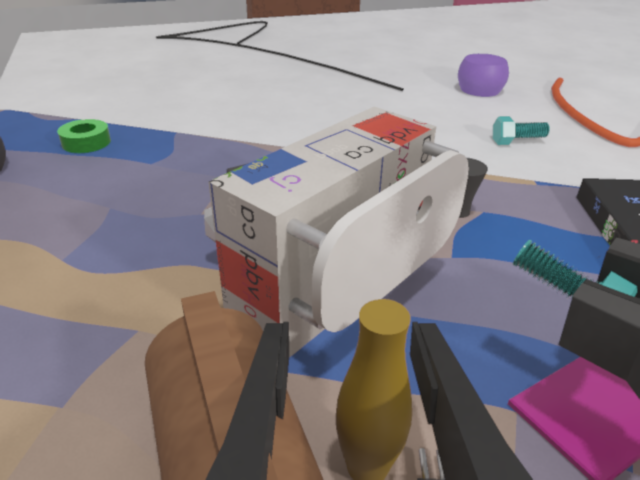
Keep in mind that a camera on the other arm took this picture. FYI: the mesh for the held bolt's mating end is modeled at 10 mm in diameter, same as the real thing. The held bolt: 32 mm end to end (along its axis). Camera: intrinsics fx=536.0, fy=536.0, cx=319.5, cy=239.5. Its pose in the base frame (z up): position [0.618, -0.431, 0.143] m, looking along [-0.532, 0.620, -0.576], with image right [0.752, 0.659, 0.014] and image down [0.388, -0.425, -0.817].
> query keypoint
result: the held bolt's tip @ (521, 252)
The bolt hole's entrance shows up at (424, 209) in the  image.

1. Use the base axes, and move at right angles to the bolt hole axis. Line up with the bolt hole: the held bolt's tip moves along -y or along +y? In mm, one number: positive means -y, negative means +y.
0
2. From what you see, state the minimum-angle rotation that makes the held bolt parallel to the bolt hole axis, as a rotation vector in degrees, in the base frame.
[0, -12, 0]
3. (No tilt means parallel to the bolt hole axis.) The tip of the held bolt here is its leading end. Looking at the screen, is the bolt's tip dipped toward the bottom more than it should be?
No
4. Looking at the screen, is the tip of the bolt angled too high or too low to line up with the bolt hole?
Too high
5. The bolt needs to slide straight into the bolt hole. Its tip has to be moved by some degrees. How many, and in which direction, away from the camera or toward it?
6.9 degrees, away from the camera.
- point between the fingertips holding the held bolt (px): (588, 289)
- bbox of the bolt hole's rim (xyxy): [415, 195, 432, 223]
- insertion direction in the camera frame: [-0.75, -0.39, 0.53]
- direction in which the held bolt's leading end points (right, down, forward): [-0.74, -0.54, 0.40]
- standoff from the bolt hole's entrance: 36 mm
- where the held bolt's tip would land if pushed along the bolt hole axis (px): (423, 211)
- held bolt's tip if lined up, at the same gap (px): (521, 250)
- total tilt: 11.6°
